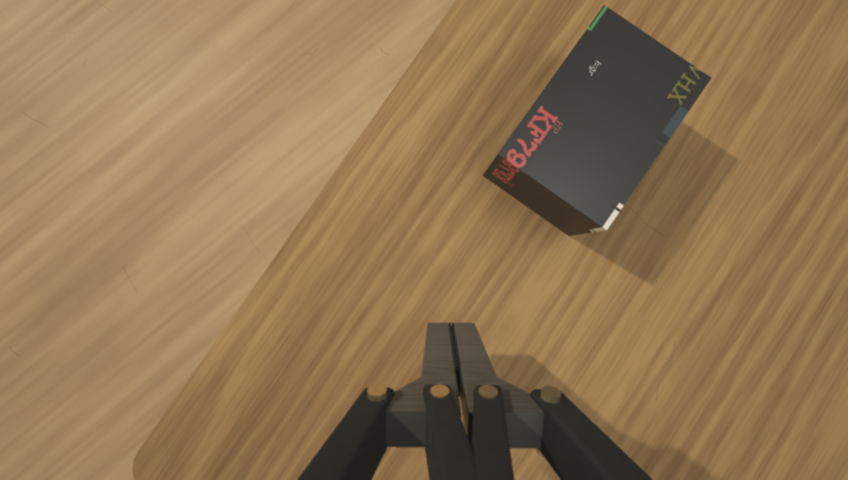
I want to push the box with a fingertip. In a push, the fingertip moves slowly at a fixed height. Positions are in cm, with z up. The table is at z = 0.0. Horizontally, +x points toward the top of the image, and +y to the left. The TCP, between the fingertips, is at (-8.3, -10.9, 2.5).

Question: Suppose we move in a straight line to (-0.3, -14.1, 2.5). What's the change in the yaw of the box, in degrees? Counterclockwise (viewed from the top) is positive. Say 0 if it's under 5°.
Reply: -25
